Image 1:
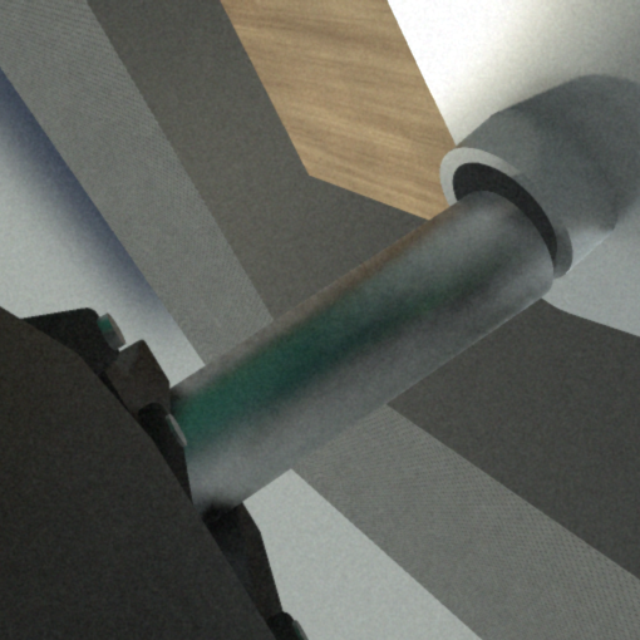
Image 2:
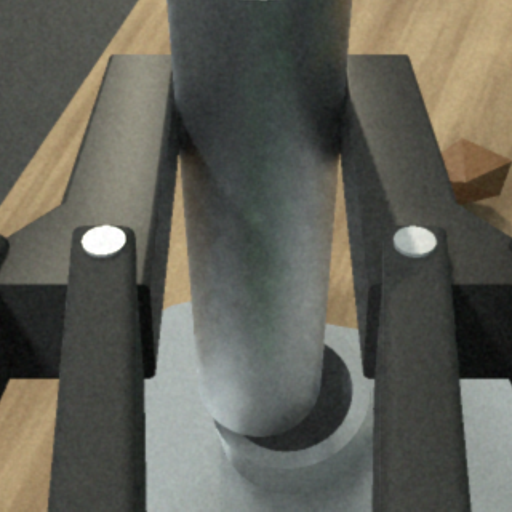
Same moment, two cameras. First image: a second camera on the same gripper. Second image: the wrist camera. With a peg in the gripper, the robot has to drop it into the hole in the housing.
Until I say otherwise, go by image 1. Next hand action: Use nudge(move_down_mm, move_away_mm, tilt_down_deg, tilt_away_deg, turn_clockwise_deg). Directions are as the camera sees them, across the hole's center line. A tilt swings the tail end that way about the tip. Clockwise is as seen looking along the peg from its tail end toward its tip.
nudge(-4.4, -3.9, 7, 3, 0)
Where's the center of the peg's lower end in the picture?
(505, 245)
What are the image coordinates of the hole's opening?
(502, 215)
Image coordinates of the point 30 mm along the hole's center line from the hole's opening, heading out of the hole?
(383, 320)
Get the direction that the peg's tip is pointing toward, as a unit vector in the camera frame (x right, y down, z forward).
[0.83, -0.53, 0.15]
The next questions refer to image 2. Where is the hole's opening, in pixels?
(289, 391)
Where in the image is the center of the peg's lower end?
(259, 378)
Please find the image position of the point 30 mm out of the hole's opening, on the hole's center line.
(268, 306)
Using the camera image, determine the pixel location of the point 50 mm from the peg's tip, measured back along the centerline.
(259, 223)
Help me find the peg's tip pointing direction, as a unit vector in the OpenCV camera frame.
[0.00, 0.68, 0.74]
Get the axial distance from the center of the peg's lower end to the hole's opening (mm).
2 mm
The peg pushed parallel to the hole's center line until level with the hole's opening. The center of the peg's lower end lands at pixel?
(260, 383)
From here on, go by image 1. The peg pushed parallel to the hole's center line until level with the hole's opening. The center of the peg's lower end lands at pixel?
(511, 239)
